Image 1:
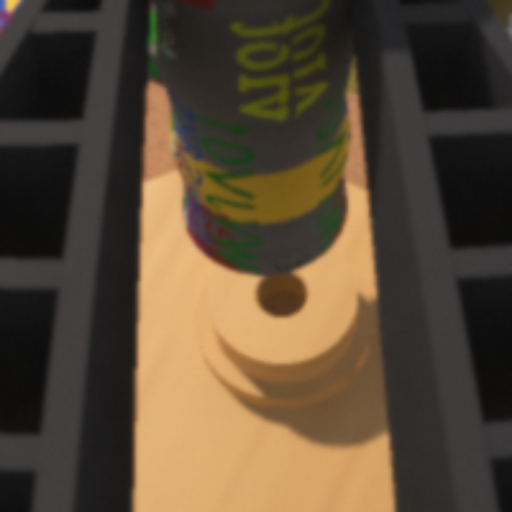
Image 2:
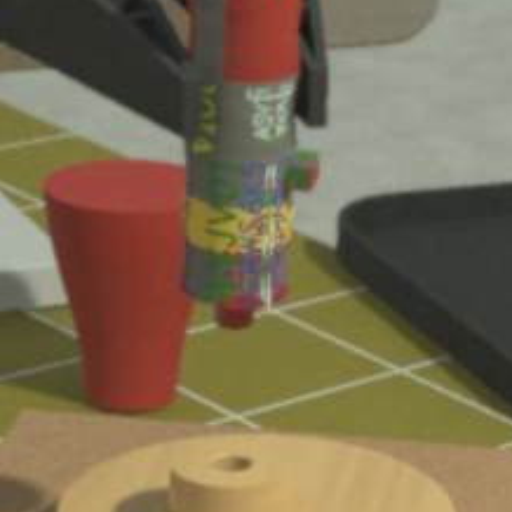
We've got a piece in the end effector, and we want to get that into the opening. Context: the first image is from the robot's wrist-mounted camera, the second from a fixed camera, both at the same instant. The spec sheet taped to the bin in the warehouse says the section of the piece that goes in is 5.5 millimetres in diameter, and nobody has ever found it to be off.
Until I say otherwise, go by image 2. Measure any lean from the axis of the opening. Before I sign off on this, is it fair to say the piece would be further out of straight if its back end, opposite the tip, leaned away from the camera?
No
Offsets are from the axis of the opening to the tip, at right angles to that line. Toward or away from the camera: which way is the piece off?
Away from the camera
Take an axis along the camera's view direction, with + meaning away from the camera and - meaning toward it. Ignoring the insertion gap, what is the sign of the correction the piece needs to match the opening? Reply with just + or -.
-
